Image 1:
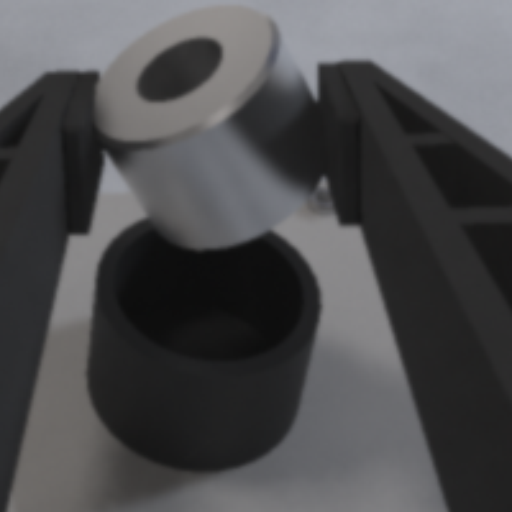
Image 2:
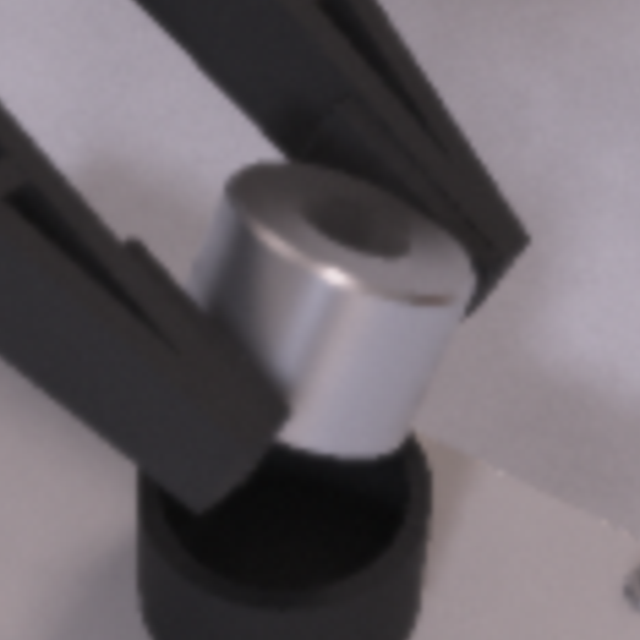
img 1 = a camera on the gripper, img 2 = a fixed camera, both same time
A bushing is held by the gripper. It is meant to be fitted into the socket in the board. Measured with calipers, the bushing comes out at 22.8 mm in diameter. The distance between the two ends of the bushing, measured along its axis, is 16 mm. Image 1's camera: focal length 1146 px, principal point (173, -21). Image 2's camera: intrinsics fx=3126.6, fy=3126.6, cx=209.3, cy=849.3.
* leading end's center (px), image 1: (238, 170)
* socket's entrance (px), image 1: (208, 285)
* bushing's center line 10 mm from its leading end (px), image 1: (201, 106)
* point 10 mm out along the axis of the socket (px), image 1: (219, 222)
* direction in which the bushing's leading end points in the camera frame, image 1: [0.43, 0.77, 0.46]
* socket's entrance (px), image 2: (284, 488)
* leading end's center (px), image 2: (286, 382)
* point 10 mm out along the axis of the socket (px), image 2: (287, 420)
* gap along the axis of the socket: 17 mm
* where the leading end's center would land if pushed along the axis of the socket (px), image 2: (280, 501)
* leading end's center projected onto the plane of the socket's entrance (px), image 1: (219, 282)
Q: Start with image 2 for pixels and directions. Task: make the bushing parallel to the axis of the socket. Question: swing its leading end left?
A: no
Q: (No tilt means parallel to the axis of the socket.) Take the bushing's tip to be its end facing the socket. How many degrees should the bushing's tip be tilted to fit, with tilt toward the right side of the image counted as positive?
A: 19°
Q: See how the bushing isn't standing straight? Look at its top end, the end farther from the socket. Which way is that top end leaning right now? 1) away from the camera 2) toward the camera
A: 1
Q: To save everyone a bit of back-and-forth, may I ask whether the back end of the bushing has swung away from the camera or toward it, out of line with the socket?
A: Away
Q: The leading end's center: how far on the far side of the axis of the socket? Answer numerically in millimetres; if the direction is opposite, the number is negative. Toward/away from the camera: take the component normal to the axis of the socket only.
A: -2
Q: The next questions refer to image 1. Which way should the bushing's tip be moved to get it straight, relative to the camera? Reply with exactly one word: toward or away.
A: toward
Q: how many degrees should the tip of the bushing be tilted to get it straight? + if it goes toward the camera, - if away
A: +6°
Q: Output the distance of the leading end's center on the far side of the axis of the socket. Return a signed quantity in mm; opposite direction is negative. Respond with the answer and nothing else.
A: 1
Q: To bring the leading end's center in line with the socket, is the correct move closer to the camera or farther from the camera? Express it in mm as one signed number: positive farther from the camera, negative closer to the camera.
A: -1
